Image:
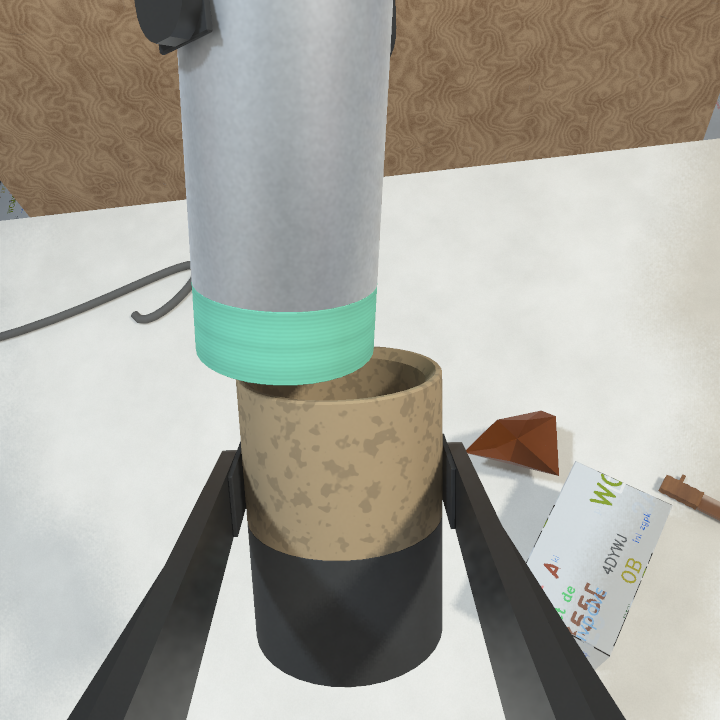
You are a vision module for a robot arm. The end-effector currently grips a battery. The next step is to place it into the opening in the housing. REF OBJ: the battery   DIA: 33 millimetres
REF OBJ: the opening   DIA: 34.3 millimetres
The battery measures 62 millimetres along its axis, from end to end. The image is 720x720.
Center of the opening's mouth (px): [339, 369]
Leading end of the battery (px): [285, 346]
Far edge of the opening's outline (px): [335, 349]
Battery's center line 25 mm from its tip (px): [285, 214]
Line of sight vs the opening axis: 74.2°
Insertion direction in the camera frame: [0.03, 0.96, 0.26]
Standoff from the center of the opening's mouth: 6.7 mm
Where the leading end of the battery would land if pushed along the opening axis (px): [287, 381]
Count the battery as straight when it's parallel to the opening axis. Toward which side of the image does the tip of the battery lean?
Left
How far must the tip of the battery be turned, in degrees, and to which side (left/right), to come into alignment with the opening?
3.5 degrees, right
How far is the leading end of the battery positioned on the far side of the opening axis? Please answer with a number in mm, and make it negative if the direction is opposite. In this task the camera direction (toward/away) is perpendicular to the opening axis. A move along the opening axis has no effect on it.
-5.9
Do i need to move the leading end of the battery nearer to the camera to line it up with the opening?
No
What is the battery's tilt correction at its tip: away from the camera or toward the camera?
The tip needs 10.4° toward the camera.
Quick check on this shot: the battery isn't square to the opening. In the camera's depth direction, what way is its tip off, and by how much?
Away from the camera, 10.4°
